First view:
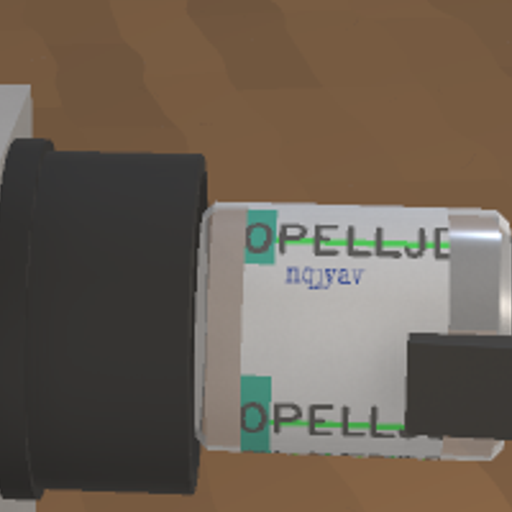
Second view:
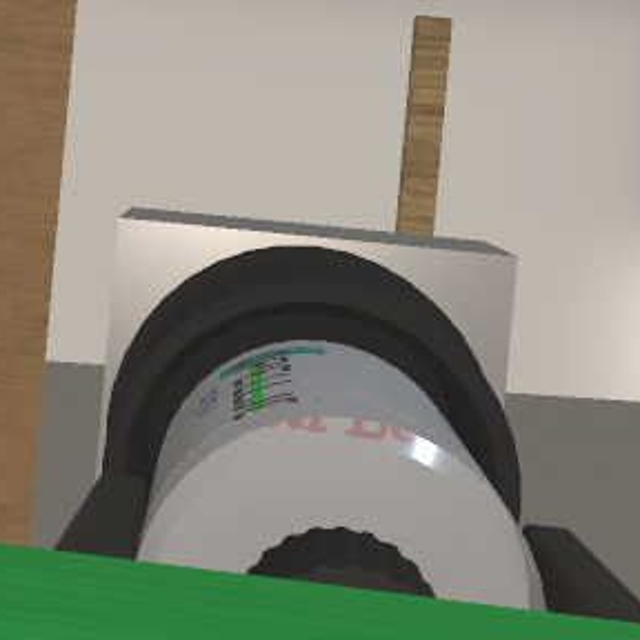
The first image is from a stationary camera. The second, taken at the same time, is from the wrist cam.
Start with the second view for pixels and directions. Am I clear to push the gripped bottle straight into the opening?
Yes. It's lined up and straight, so guide it straight in.
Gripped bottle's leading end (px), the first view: (200, 325)
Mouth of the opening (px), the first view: (199, 324)
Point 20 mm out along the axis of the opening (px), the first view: (315, 328)
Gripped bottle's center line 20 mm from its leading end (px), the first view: (316, 329)
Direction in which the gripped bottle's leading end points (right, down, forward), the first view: [-0.99, -0.03, 0.11]
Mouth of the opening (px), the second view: (308, 488)
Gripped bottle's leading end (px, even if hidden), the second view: (308, 490)
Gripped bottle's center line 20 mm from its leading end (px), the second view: (316, 534)
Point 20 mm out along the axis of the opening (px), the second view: (316, 531)
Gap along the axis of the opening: 0.2 mm
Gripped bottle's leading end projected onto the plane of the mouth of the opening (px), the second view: (308, 489)
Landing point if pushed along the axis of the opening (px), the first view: (199, 325)
